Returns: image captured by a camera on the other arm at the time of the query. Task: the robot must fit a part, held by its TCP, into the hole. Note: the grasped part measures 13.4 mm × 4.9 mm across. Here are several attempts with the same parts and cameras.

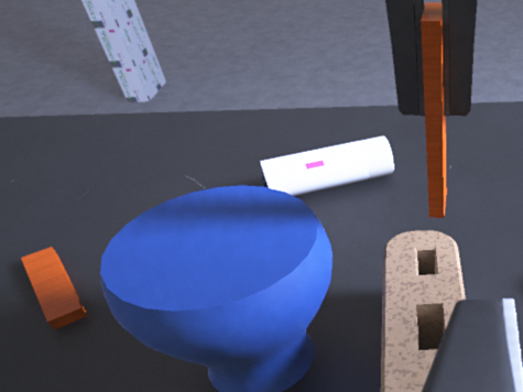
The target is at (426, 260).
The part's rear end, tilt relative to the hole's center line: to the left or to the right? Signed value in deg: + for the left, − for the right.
0

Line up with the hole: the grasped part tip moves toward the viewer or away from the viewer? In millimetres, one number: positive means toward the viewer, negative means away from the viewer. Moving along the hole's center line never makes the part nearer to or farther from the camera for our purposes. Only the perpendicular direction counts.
0.1

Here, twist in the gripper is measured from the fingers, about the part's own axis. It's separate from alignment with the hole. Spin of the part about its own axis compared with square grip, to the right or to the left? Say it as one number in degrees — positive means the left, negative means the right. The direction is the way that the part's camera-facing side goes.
0

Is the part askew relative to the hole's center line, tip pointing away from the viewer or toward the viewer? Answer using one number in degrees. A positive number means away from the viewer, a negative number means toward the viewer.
2
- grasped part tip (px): (437, 205)

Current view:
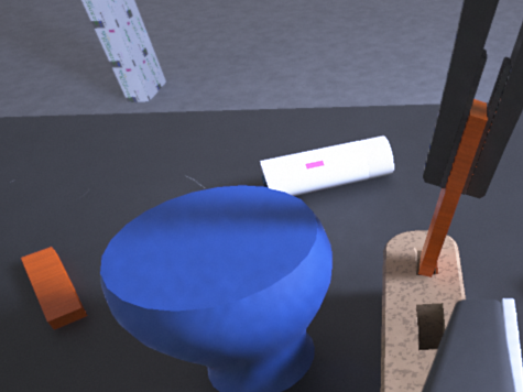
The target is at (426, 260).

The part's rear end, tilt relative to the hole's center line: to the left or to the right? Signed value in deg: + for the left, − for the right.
-17

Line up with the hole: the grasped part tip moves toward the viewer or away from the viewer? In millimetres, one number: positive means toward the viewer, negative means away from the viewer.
-4.0

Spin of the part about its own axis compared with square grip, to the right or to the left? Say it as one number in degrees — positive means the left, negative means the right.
0

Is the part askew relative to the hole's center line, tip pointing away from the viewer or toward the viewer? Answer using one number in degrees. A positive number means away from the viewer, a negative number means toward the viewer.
-1
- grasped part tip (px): (426, 264)

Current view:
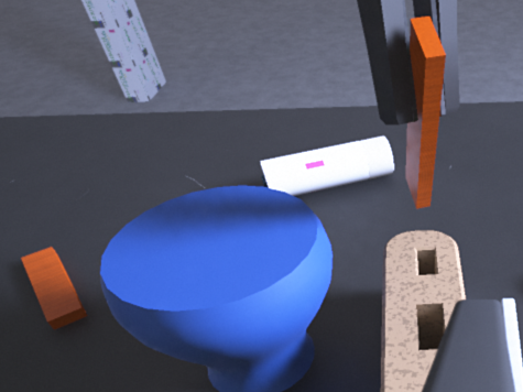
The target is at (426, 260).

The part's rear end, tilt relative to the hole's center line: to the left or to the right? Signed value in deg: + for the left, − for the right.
-5

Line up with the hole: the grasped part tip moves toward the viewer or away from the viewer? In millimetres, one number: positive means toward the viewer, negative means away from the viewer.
6.7

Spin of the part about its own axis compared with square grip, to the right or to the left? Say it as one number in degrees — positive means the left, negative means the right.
21

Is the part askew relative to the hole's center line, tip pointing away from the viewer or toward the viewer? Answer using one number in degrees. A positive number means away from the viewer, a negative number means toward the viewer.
21
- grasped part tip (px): (417, 191)

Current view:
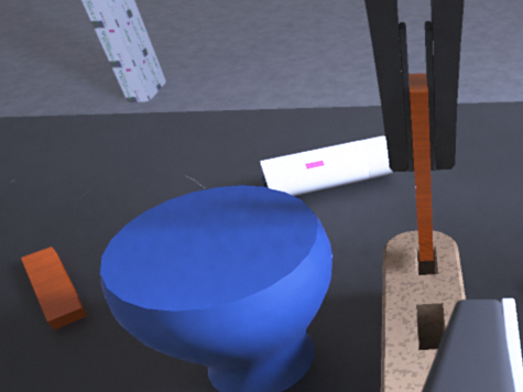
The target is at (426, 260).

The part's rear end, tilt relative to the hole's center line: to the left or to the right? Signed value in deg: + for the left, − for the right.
0

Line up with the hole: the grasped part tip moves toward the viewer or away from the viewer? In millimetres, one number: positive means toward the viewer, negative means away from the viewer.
0.0

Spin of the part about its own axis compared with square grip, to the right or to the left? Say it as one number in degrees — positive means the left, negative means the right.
0

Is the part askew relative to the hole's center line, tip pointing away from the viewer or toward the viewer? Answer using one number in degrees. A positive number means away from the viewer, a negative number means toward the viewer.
0
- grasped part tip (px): (425, 249)

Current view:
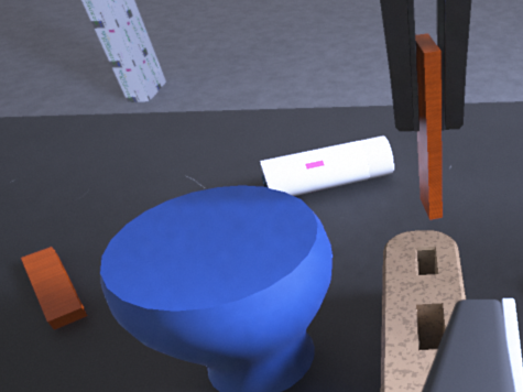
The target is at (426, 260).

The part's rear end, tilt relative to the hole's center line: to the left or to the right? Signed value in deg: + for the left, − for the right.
0

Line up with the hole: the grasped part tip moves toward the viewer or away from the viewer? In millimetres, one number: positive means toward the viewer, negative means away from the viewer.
17.5

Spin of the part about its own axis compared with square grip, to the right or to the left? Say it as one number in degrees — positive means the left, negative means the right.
-12

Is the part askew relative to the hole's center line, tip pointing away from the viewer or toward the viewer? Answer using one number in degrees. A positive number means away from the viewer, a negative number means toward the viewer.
3
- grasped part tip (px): (431, 208)

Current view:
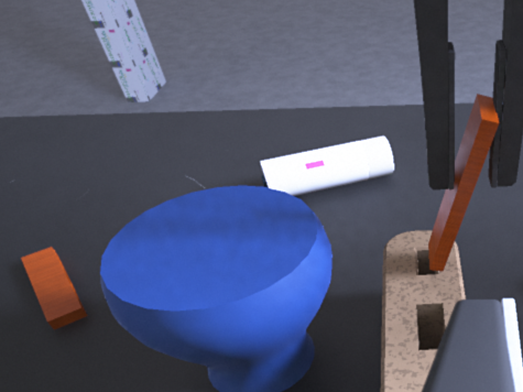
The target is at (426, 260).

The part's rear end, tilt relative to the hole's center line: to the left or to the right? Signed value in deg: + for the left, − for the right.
-16

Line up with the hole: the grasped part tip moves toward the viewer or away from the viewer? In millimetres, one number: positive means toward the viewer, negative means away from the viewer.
-2.6

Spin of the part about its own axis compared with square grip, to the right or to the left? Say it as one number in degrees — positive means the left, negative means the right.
1

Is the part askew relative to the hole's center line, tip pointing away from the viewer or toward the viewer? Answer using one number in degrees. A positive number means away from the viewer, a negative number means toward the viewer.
6
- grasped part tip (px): (435, 257)

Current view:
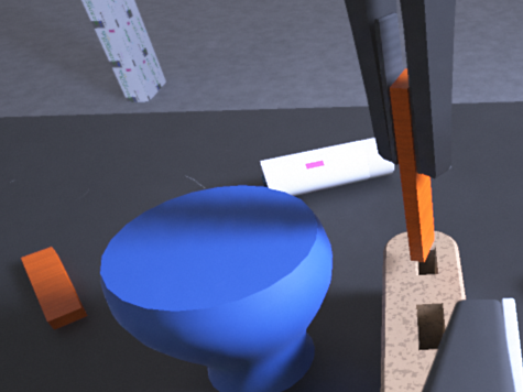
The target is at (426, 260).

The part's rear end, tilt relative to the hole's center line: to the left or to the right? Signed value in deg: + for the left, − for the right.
2

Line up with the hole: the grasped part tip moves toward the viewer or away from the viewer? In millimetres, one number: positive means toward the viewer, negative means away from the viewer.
-4.0

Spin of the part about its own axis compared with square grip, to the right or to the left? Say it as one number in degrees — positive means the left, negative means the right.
-24

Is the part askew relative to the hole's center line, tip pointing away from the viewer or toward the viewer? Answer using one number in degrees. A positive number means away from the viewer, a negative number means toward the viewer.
0
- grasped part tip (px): (422, 249)

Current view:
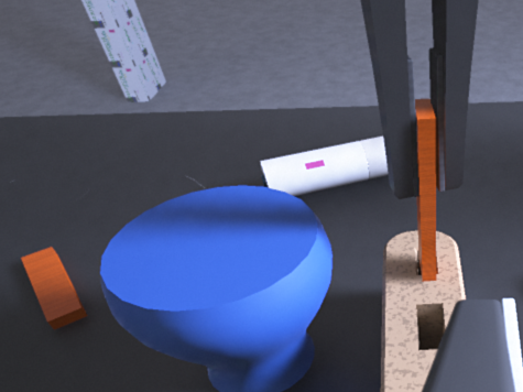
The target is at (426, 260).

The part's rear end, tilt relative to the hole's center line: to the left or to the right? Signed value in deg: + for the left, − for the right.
-1

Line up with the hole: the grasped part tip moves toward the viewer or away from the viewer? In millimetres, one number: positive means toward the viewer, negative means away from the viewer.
-5.3

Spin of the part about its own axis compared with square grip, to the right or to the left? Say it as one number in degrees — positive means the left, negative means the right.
11

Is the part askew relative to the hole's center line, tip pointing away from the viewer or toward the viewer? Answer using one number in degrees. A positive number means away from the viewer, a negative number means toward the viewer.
0
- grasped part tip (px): (427, 269)
